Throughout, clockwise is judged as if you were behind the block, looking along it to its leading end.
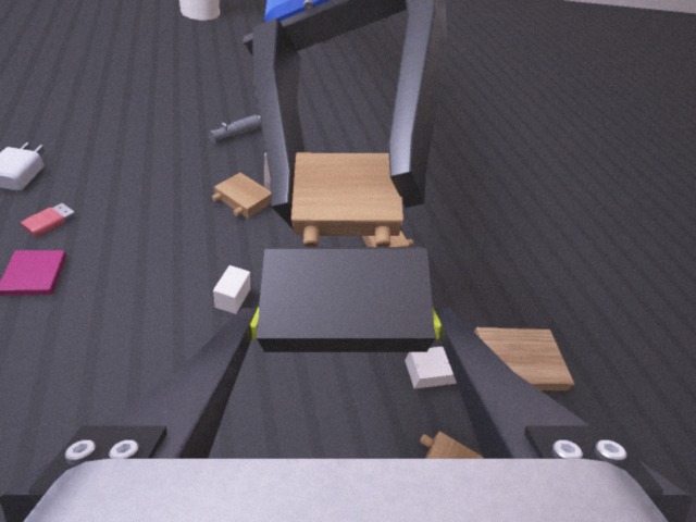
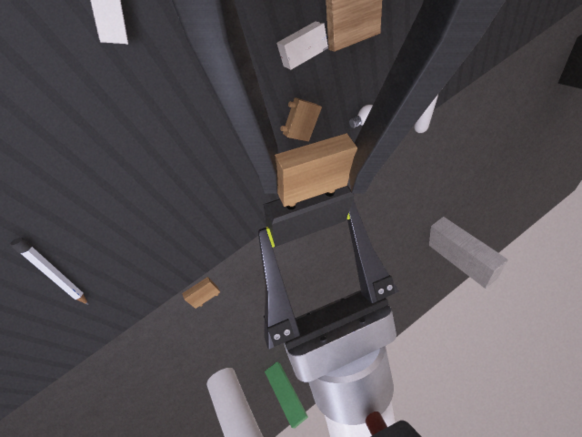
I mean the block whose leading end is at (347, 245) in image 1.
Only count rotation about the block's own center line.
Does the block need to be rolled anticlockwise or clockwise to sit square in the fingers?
Clockwise

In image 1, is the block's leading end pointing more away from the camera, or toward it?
Toward
